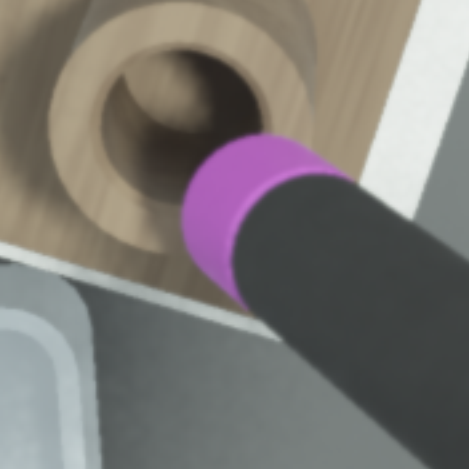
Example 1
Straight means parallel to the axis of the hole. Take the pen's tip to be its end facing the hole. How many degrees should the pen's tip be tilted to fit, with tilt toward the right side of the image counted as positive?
21.0°
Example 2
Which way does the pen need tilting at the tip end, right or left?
Right
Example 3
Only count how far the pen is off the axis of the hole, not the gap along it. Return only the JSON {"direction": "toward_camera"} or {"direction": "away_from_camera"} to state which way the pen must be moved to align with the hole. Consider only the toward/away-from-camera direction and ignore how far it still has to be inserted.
{"direction": "toward_camera"}
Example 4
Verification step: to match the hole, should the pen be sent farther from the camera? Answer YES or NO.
NO
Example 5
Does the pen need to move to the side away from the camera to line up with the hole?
No
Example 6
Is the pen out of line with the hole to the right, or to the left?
right
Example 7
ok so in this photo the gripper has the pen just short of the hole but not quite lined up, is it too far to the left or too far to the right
too far to the right
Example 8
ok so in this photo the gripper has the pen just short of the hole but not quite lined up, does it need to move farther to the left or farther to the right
farther to the left
